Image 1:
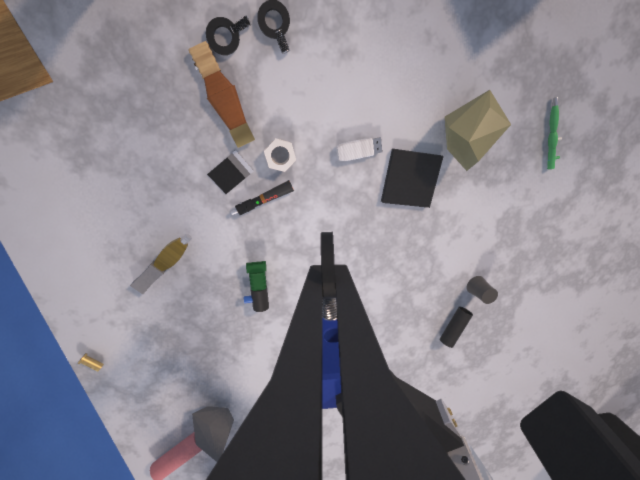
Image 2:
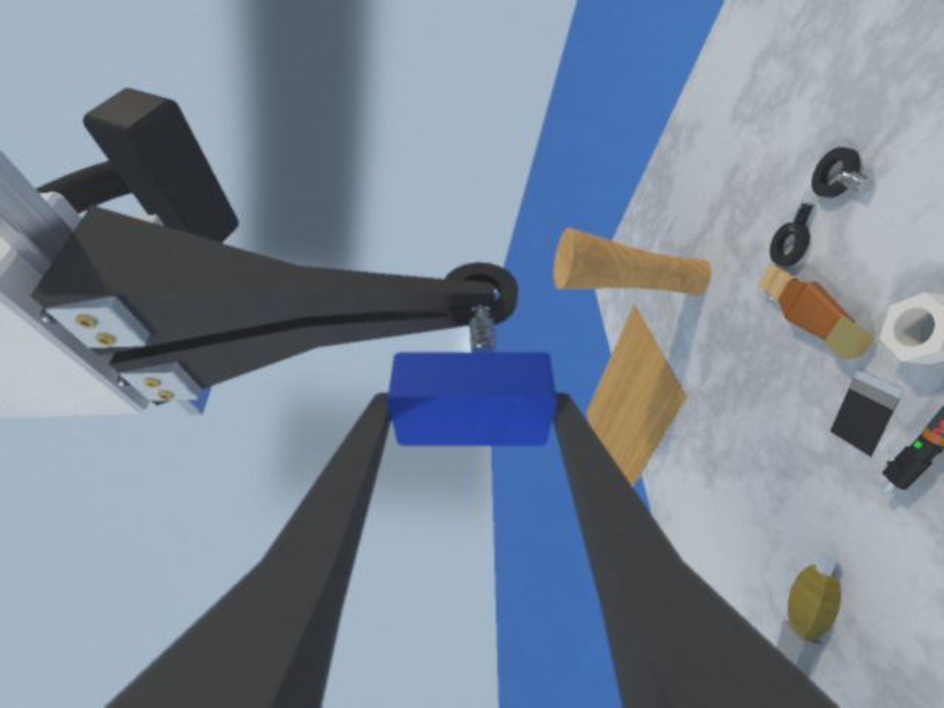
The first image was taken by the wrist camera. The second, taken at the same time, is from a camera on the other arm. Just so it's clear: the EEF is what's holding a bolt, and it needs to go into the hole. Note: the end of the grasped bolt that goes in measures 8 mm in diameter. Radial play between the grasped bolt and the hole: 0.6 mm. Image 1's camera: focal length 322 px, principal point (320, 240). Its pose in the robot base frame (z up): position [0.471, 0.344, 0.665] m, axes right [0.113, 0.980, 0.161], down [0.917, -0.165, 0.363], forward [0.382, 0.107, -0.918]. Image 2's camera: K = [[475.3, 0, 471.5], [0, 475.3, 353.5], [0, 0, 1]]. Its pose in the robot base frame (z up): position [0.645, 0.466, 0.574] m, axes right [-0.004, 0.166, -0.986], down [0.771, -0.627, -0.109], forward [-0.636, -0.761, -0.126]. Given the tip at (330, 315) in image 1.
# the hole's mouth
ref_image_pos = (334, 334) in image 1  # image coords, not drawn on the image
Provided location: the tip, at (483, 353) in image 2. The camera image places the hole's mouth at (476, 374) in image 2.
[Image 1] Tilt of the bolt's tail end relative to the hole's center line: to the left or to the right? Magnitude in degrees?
4° right
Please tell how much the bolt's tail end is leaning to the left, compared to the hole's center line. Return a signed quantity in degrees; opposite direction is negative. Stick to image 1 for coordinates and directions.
-4
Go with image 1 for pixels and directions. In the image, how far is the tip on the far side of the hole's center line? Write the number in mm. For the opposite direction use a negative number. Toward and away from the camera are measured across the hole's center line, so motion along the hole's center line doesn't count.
+2.1
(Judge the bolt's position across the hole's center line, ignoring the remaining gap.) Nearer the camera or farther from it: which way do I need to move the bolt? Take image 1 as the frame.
Nearer the camera.
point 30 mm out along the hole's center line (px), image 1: (325, 272)
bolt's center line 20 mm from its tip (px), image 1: (328, 274)
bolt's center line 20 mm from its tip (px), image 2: (480, 304)
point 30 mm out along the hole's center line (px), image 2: (476, 302)
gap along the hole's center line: 8.5 mm
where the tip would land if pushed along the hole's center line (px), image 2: (483, 375)
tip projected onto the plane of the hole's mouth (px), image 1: (333, 331)
